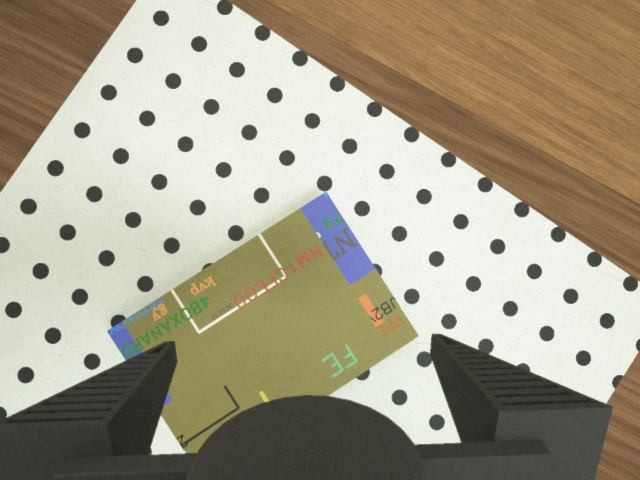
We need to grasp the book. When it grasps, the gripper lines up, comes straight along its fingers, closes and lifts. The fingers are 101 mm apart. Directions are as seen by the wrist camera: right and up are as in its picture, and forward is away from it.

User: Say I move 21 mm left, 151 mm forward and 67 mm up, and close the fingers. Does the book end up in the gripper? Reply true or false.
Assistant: false

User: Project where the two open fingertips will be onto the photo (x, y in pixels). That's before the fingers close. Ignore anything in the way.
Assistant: (215, 208) and (352, 206)

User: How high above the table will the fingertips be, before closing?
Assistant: 12 mm

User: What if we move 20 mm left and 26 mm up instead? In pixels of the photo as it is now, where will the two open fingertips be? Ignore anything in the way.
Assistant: (125, 284) and (380, 278)

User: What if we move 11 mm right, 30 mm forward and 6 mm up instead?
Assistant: (222, 322) and (438, 316)

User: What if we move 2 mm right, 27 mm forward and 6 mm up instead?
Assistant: (200, 322) and (420, 316)

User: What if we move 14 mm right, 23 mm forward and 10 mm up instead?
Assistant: (225, 315) and (449, 309)

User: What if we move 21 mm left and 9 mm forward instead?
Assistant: (133, 346) and (376, 339)

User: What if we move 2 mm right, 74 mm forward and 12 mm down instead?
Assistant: (223, 339) and (402, 334)

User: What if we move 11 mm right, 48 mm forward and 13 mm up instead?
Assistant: (229, 300) and (428, 295)
